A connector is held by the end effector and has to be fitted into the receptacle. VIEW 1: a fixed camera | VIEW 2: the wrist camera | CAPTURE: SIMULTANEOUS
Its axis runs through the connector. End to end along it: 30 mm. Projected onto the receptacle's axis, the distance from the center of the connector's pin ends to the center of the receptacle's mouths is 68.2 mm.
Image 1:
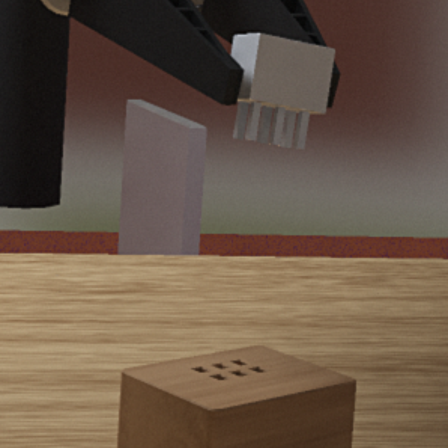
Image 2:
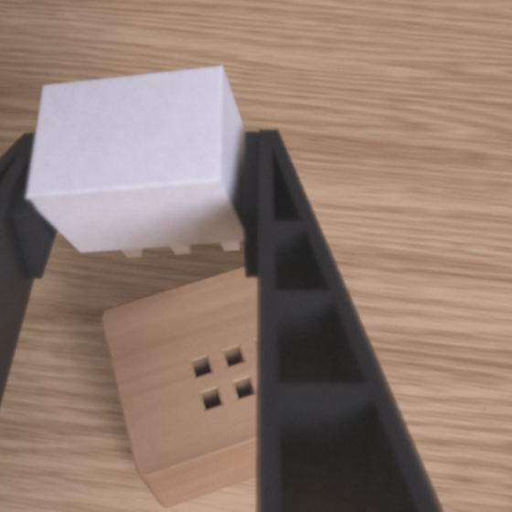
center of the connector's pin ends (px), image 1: (268, 143)
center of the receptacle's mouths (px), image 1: (230, 369)
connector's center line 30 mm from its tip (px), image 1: (284, 43)
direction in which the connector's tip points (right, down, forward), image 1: [-0.16, 0.99, -0.06]
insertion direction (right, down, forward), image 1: [-0.06, 1.00, 0.08]
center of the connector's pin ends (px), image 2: (183, 224)
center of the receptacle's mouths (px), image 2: (238, 371)
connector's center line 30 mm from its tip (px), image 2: (126, 130)
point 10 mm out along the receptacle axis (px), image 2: (236, 356)
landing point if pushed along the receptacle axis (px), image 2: (212, 363)
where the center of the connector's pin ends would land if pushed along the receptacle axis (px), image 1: (252, 370)
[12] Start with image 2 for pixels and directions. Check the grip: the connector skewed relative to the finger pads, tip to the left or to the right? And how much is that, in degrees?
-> right, 8°
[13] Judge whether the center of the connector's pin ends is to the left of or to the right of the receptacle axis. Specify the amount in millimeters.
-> left, 5.9 mm
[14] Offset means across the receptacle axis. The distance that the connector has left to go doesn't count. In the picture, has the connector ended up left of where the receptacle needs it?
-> Yes
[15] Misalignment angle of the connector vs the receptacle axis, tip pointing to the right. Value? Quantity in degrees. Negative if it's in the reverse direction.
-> 9
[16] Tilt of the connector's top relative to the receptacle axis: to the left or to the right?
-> left
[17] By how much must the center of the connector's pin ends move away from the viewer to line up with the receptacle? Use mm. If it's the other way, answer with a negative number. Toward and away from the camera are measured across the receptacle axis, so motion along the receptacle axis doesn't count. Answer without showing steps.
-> -3.0
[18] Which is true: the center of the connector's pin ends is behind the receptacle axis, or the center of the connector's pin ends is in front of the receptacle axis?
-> behind
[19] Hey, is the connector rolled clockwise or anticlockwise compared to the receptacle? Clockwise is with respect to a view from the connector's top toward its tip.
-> clockwise
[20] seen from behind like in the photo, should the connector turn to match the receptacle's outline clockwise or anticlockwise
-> anticlockwise
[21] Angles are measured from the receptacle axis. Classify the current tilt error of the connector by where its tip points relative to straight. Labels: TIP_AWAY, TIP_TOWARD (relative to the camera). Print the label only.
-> TIP_AWAY
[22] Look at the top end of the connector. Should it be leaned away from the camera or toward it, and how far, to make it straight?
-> Away from the camera, 4 degrees
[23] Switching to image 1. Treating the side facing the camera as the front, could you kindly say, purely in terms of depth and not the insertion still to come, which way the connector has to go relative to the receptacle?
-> Toward the front
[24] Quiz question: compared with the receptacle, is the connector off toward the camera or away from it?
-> Away from it
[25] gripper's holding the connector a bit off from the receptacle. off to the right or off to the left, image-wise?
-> to the right
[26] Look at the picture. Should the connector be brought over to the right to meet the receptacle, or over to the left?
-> left
